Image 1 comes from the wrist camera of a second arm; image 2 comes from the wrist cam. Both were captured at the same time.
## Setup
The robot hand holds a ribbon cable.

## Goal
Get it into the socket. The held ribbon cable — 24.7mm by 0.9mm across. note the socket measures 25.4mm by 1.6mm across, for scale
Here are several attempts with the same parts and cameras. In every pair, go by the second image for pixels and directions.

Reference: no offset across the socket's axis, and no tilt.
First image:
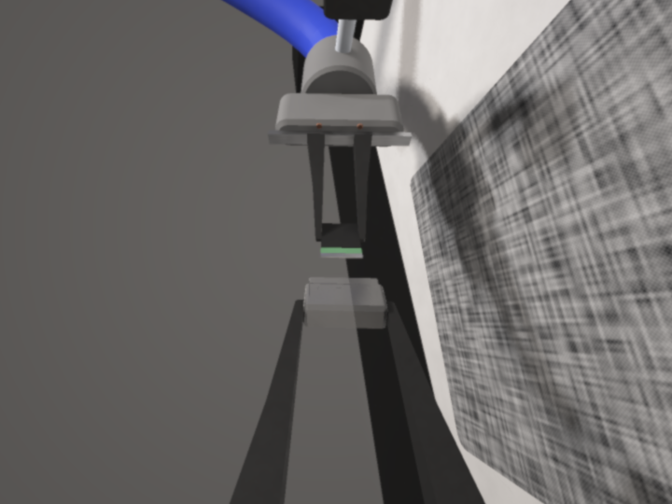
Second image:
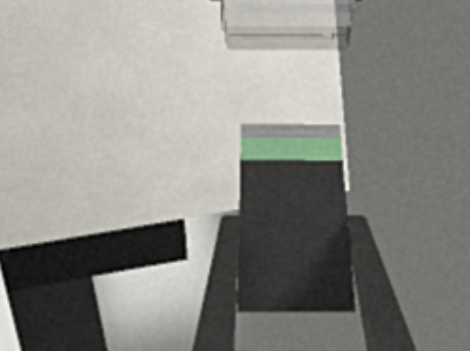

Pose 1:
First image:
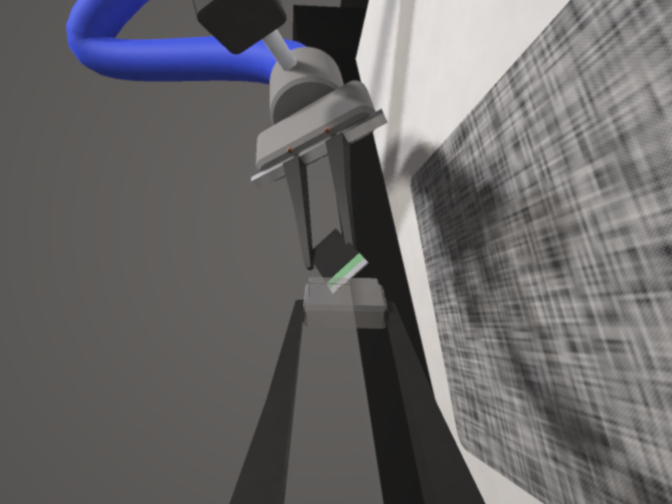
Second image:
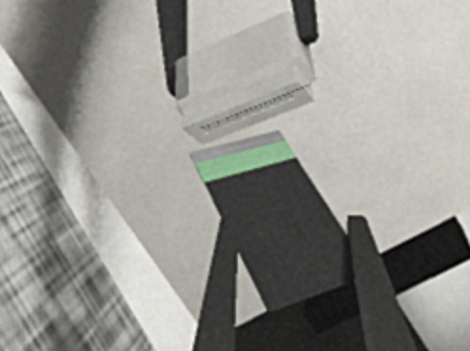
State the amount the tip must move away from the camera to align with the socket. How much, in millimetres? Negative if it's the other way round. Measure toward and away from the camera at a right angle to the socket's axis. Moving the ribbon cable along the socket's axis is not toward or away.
-1.7
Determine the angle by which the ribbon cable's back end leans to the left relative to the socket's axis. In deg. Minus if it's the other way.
-19
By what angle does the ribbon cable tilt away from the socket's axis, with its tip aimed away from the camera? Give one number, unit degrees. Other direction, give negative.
8
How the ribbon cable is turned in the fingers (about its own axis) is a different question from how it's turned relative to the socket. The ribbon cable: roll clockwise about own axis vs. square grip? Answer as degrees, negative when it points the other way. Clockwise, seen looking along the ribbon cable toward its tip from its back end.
7

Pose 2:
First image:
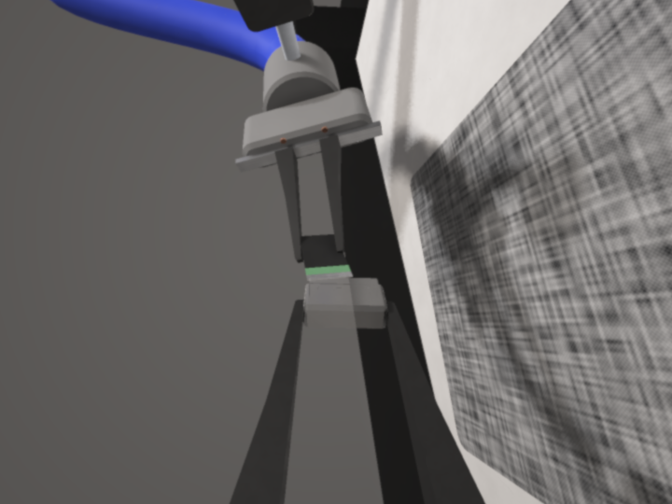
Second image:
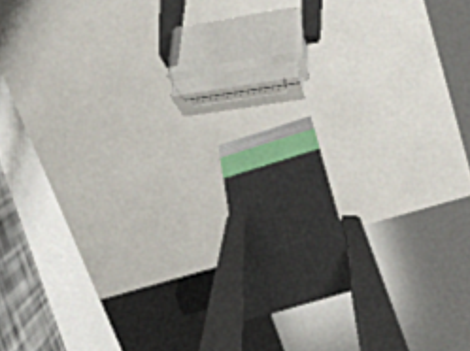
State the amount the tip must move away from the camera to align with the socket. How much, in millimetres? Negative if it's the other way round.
-0.5
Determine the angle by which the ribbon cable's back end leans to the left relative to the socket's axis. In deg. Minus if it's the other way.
-9
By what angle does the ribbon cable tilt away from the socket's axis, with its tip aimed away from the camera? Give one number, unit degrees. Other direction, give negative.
6
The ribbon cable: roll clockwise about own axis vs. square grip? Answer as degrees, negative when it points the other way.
-17

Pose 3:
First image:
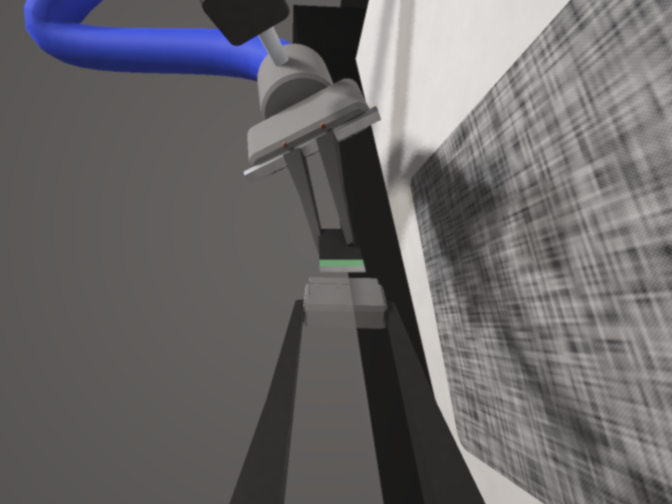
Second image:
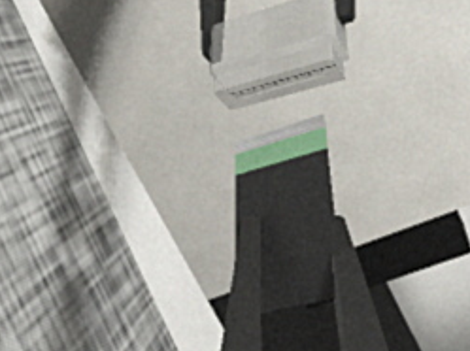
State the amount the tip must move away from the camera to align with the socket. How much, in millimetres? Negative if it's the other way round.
-0.1
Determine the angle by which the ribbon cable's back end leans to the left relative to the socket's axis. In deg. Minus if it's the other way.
-1
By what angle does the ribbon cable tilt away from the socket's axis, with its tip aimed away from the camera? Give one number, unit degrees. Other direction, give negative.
5
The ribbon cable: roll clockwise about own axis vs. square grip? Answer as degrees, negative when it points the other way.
-27

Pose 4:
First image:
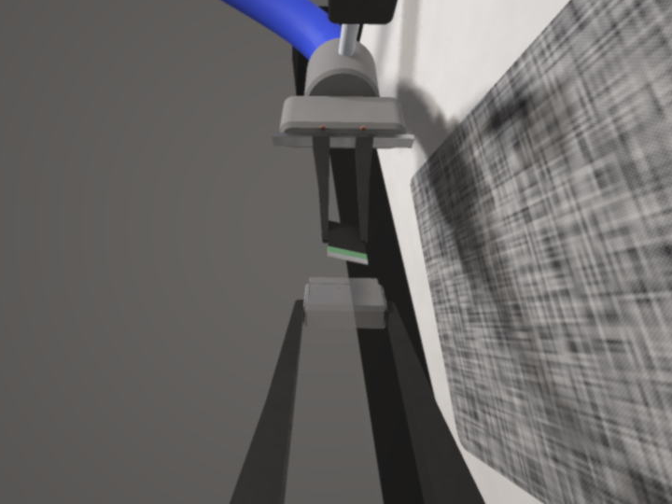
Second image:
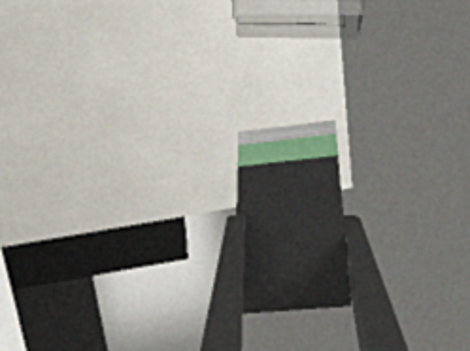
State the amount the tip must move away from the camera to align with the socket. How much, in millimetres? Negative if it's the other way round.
-2.9
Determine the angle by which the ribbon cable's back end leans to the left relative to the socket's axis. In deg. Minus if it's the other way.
0
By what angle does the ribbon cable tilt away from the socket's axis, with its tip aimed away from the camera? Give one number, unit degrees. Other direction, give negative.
2
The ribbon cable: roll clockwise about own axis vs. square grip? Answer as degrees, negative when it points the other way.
-13
